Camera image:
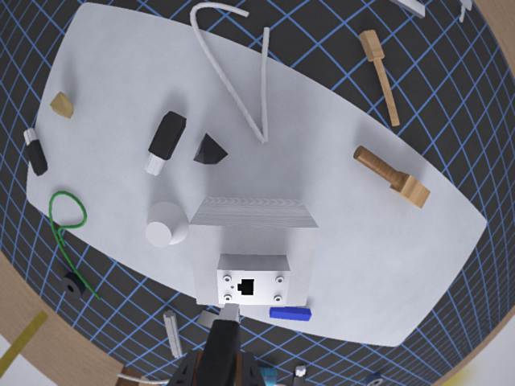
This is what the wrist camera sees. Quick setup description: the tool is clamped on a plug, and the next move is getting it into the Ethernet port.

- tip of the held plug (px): (233, 311)
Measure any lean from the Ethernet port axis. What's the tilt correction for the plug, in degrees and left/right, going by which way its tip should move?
6.1° left
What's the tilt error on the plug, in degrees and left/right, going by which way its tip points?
6.1° right
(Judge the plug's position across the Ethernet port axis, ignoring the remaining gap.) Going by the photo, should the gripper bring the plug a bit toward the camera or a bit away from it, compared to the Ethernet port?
A bit away from the camera, 1.7 mm.
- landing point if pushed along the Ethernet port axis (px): (235, 284)
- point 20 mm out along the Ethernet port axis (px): (247, 311)
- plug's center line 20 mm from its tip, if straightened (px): (230, 343)
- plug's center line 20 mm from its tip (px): (225, 341)
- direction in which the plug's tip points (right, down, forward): [0.07, -0.21, 0.98]
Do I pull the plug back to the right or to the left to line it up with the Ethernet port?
right
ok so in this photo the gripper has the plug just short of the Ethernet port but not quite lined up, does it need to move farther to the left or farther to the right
farther to the right
